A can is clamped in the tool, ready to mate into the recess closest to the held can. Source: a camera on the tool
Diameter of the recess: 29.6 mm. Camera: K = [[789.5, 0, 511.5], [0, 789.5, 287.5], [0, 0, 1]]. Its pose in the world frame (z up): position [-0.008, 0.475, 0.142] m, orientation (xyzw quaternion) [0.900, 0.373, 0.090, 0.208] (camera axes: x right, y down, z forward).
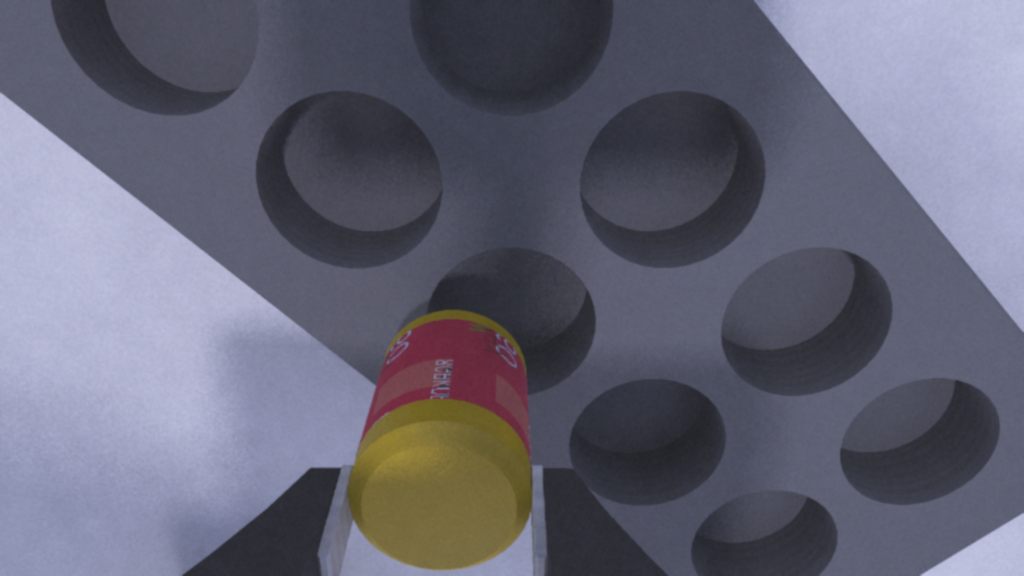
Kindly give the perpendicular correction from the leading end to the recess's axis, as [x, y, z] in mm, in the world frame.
[4.6, 8.3, 0.0]

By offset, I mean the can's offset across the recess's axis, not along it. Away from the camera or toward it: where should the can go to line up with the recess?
Toward it

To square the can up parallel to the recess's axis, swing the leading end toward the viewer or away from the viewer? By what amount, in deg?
toward, 3 degrees

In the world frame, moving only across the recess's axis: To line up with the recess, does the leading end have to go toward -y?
no

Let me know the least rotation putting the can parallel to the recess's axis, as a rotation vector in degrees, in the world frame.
[2, 2, 0]
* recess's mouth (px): [510, 325]
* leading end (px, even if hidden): [455, 368]
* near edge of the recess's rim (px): [516, 247]
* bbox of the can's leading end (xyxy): [397, 316, 513, 417]
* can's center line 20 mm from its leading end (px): [447, 438]
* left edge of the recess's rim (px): [425, 321]
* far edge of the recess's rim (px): [506, 396]
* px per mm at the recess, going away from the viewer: 5.0
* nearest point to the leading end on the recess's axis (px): [511, 355]
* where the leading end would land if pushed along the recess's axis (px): [458, 338]
